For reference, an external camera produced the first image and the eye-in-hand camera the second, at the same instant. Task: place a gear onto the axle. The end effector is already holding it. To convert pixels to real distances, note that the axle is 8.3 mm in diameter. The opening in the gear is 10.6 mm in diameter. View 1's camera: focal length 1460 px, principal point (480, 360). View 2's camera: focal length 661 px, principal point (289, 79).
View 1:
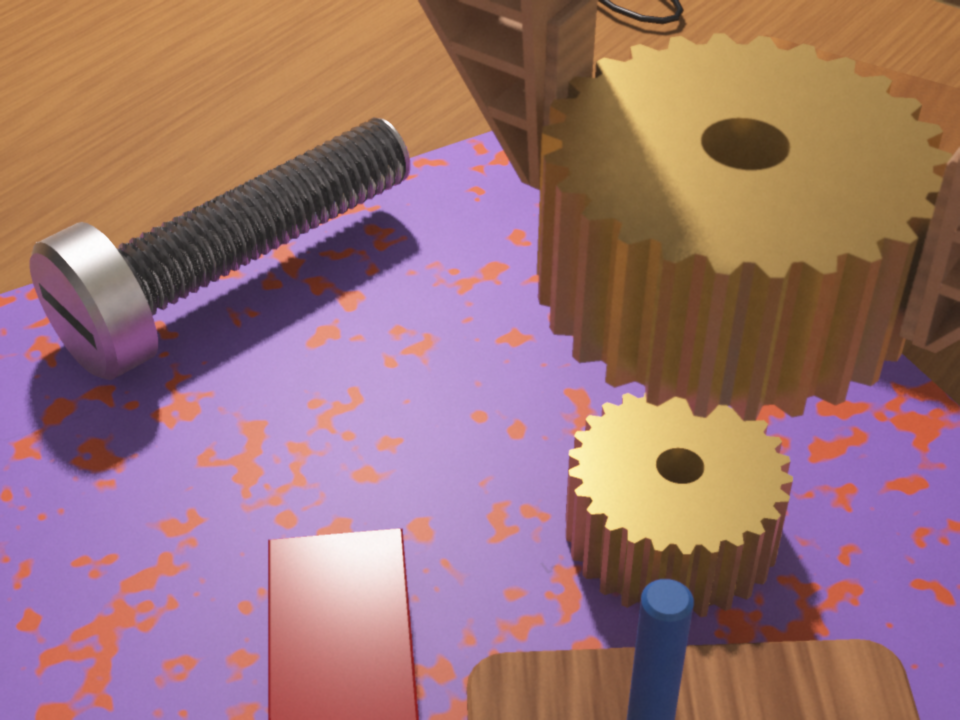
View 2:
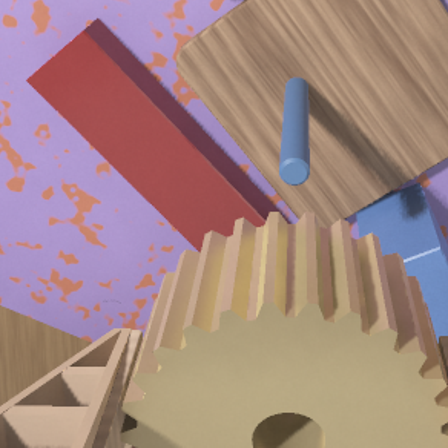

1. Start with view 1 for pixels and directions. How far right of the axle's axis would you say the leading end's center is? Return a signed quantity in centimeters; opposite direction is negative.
0.14
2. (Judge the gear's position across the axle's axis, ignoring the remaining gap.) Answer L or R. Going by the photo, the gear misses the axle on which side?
R
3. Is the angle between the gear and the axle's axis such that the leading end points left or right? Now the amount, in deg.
0 degrees
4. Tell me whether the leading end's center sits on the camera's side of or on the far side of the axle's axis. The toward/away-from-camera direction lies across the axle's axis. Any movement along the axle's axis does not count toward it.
far side
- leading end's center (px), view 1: (722, 285)
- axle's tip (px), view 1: (667, 597)
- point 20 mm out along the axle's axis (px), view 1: (679, 516)
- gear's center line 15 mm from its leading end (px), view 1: (737, 193)
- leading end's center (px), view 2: (290, 331)
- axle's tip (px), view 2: (294, 173)
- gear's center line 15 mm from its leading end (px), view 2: (289, 399)
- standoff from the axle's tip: 6.36 cm
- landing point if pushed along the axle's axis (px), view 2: (295, 162)
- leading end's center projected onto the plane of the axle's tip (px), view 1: (678, 584)
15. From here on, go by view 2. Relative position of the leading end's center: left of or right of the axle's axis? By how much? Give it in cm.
0.01 cm right
